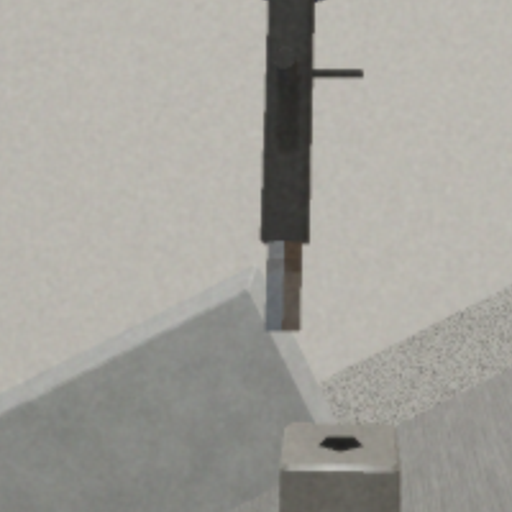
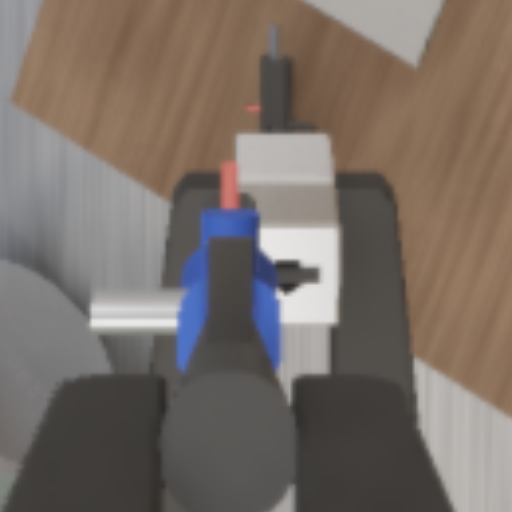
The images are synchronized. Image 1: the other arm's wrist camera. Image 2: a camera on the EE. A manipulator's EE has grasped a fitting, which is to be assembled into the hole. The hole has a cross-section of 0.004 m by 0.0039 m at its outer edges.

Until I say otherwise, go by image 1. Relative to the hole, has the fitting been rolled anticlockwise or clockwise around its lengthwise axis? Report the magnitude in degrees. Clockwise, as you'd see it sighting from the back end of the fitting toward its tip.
Can't tell exactly from this view: probably between 7 degrees clockwise and 21 degrees anticlockwise. I'd look again from closer, or from another side.
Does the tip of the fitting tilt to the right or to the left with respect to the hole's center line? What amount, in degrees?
0 degrees
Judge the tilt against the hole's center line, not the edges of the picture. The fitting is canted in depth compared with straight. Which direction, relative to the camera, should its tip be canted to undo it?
Away from the camera
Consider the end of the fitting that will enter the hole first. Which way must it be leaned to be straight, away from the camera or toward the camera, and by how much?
Away from the camera, 16°
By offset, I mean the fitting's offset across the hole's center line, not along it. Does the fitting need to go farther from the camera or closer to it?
Closer to the camera, by 9.1 mm.
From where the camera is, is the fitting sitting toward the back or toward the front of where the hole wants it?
back
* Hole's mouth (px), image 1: (340, 443)
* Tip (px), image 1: (282, 331)
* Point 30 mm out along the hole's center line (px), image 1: (345, 111)
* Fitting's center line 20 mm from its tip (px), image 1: (288, 127)
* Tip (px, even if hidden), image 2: (229, 222)
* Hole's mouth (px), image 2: (287, 275)
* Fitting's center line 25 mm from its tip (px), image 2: (229, 273)
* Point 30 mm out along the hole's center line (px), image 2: (296, 446)
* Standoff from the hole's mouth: 7.5 mm
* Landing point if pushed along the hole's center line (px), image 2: (230, 189)
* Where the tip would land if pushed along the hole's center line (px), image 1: (281, 407)
